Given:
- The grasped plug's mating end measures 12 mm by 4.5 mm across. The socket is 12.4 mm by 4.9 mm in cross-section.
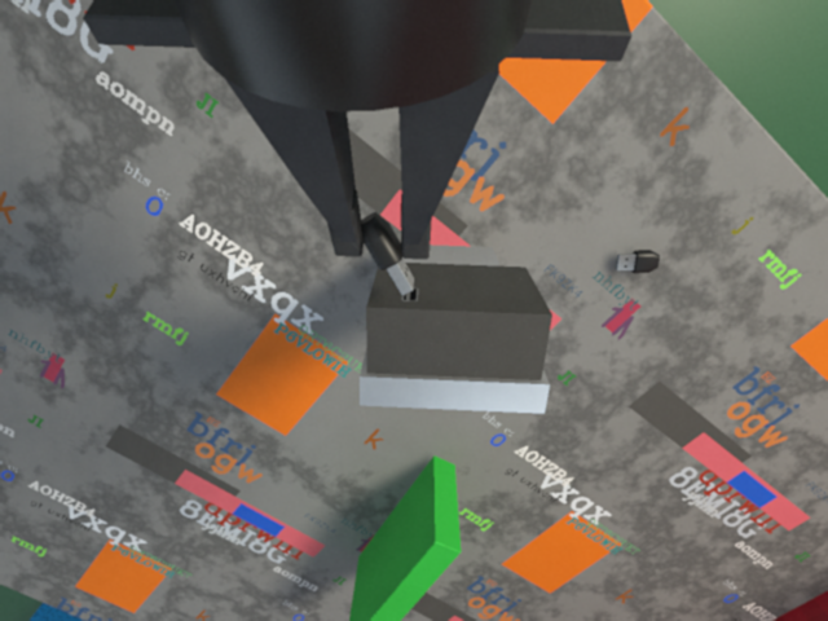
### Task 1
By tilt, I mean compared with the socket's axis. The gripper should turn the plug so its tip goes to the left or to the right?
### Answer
So the tip goes to the left.

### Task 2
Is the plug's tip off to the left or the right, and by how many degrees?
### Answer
The right, 30°

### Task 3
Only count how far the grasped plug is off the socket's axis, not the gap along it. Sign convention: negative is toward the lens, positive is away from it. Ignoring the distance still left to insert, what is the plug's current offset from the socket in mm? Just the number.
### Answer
-12.3

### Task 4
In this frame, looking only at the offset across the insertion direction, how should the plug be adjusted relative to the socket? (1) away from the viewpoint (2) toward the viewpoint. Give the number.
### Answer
1
